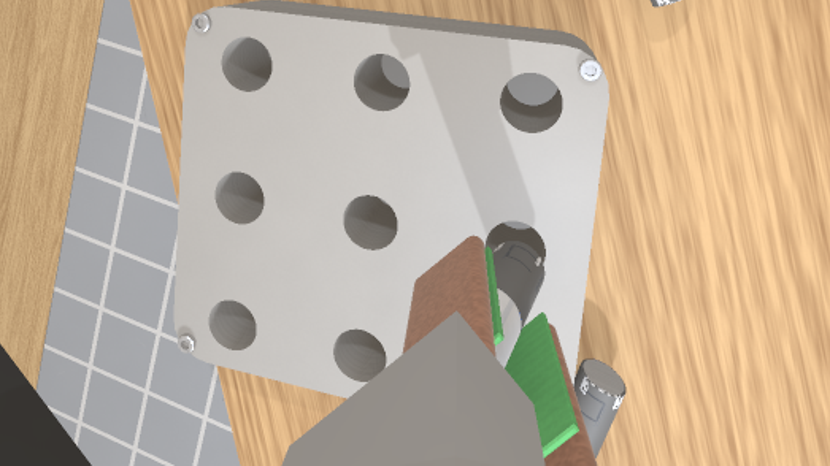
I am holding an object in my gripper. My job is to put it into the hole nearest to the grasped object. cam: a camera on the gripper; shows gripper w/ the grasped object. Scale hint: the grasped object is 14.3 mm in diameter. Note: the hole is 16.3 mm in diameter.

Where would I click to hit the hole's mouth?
(515, 250)
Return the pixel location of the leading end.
(517, 267)
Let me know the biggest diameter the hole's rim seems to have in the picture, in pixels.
62 px
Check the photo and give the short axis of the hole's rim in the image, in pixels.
56 px
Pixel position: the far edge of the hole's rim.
(513, 278)
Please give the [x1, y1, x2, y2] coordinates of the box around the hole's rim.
[485, 221, 545, 278]
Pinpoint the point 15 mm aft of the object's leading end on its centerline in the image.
(502, 294)
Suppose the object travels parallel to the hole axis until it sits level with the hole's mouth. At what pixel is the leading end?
(518, 256)
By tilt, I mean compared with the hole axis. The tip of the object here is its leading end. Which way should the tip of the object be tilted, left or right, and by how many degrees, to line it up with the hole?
Left, 12.4 degrees
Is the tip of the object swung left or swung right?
It's swung right.
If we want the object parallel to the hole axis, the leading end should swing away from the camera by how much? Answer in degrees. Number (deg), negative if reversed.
-1.7
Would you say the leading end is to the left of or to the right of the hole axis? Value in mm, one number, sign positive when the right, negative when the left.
1.0
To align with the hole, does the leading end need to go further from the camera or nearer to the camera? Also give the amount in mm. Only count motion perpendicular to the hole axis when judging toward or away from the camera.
nearer, 1.8 mm
